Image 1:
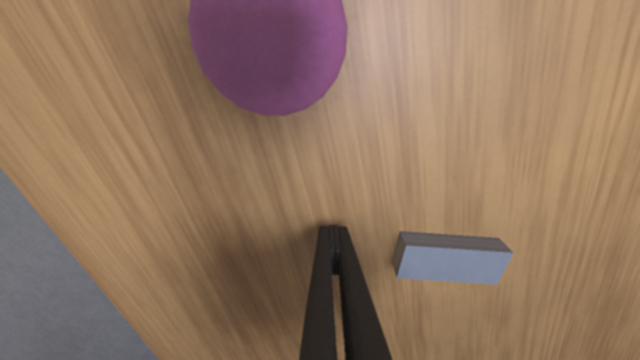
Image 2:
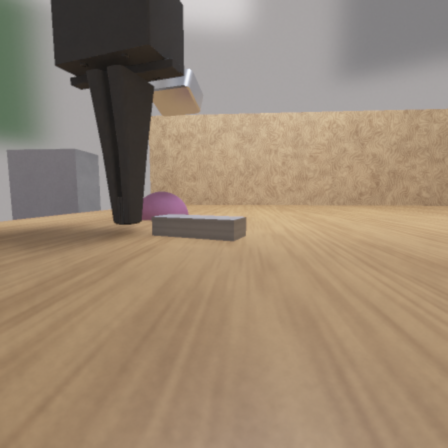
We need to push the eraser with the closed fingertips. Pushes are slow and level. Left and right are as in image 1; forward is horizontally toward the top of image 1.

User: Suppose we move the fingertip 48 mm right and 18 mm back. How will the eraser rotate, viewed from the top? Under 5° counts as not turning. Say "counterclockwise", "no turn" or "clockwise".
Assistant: counterclockwise

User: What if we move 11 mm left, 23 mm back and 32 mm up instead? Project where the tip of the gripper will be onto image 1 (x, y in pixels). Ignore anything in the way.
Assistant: (311, 321)
